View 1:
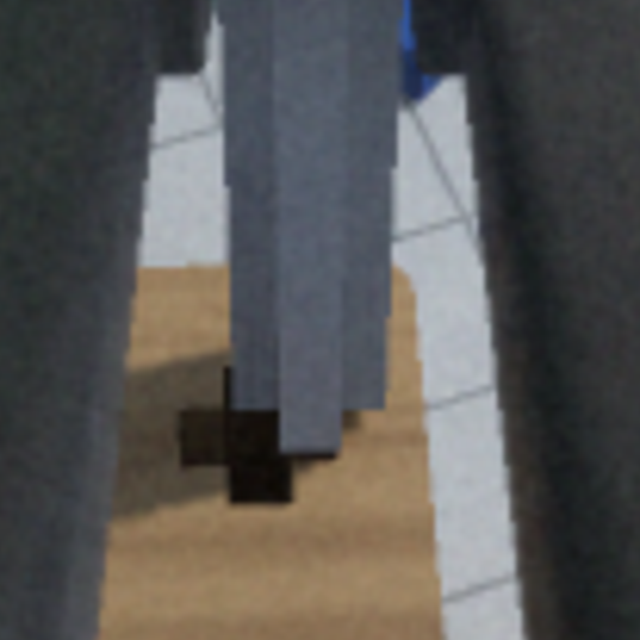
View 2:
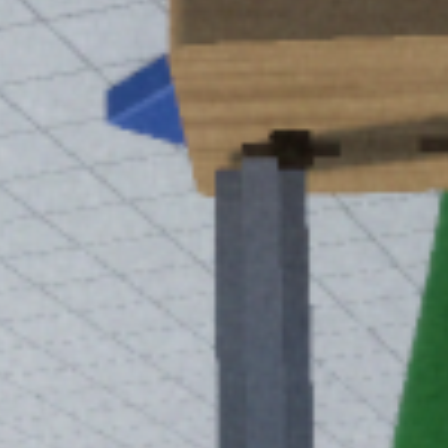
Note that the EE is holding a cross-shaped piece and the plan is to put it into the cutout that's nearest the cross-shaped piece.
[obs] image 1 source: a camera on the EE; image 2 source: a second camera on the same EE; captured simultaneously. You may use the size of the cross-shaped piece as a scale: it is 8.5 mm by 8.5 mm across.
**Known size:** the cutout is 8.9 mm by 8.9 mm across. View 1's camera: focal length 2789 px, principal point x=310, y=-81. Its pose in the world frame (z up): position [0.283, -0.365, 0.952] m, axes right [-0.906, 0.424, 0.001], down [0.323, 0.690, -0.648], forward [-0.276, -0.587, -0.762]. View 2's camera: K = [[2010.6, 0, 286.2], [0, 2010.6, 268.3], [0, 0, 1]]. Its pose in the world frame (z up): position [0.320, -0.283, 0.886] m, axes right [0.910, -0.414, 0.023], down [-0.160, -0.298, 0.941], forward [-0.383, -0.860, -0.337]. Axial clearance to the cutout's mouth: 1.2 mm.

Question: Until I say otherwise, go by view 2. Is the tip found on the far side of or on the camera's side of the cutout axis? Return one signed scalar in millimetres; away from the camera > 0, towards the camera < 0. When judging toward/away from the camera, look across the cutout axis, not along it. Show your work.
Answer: View 2: tip at x=260, y=172, cutout at x=291, y=149
View 1: tip at x=310, y=388, cutout at x=257, y=434
Let g be the gap along the axis, d the offset away from view 2's camera, and s the offset to the right in view 2
s ≈ -2.9 mm
In view 2 it looks 2.0 mm out along the axis: 0.92 g + 0.39 d = 2.0
In view 1 it looks 2.5 mm out along the axis: 0.5 g + 0.87 d + 0.02 s = 2.5
Solving: g = 1.2 mm, d = 2.2 mm
=> 2.2
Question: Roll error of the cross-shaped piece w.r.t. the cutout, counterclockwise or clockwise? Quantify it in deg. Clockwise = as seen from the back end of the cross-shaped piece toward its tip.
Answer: 3° clockwise
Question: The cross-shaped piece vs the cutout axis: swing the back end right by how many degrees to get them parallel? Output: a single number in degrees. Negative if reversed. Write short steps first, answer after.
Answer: Tip at x=260, y=172
20 mm back along its center line: x=264, y=379
If it were straight, that would be at x=264, y=379
The difference has a component of 0.0 px right
At about 11.23 px/mm, that's 0.0 / 11.23 = 0.0 mm
Its back end leans asin(0.0 / 20) = 0° that way
=> 0
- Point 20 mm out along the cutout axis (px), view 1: x=252, y=234
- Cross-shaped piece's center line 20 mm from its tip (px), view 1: x=310, y=183
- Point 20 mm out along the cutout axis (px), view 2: x=297, y=358
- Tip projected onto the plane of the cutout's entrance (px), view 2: x=259, y=160
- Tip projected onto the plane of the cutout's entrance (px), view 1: x=310, y=399
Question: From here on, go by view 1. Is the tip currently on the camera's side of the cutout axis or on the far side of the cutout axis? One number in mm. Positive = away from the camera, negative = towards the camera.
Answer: 2.2
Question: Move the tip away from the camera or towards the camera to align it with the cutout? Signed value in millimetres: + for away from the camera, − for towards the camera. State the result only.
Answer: -2.2
